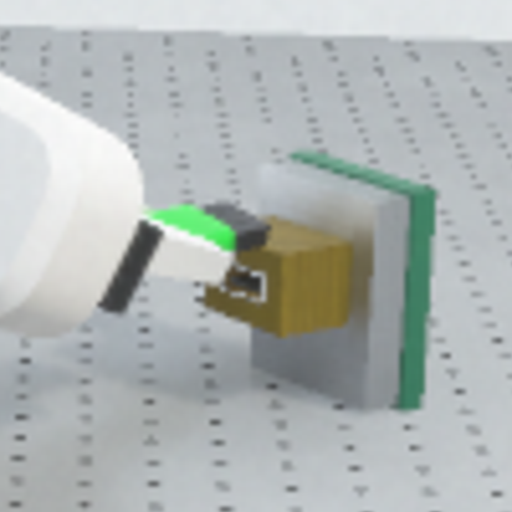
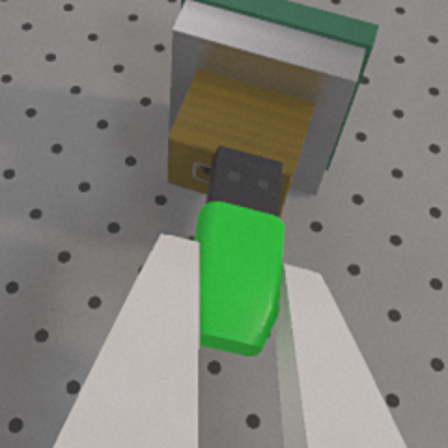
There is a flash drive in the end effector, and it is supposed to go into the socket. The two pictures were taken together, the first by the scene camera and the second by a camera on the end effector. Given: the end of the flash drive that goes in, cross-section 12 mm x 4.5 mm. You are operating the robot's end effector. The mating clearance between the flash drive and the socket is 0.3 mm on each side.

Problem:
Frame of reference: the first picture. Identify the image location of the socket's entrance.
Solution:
(241, 281)
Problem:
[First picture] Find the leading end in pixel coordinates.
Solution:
(246, 223)
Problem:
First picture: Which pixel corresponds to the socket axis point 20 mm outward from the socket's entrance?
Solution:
(160, 295)
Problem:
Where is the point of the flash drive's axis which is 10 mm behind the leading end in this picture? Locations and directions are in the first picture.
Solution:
(213, 231)
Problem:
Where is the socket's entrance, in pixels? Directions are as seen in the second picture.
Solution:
(225, 179)
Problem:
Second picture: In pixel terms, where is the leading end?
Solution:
(247, 159)
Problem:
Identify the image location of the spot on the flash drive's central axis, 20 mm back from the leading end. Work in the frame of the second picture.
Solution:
(236, 260)
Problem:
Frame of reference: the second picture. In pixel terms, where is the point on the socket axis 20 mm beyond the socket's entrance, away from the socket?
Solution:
(193, 269)
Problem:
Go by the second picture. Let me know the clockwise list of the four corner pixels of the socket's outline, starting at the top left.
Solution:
(195, 163), (258, 182), (255, 196), (194, 176)
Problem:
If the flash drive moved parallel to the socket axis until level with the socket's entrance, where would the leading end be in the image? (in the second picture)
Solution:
(250, 148)
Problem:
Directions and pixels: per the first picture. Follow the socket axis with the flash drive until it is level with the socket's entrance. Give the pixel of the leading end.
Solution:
(256, 221)
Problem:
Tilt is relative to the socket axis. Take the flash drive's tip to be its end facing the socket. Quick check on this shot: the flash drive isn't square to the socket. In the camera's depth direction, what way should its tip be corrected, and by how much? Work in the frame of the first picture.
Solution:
Toward the camera, 11°
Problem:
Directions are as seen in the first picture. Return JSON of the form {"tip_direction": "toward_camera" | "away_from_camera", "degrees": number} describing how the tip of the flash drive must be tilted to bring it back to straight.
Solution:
{"tip_direction": "toward_camera", "degrees": 11}
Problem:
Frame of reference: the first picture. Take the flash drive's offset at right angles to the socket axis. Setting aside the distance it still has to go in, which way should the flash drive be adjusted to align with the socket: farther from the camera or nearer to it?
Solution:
Farther
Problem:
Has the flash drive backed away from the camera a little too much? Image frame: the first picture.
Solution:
No
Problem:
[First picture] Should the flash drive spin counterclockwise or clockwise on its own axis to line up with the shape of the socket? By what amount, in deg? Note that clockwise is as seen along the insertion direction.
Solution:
13° counterclockwise
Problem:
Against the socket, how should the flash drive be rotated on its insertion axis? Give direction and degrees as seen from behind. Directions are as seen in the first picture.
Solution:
Anticlockwise 13°
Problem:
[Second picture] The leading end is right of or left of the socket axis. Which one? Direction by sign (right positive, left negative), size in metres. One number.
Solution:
0.0025
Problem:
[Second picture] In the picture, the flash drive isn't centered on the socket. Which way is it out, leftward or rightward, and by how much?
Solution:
Rightward, 2.5 mm
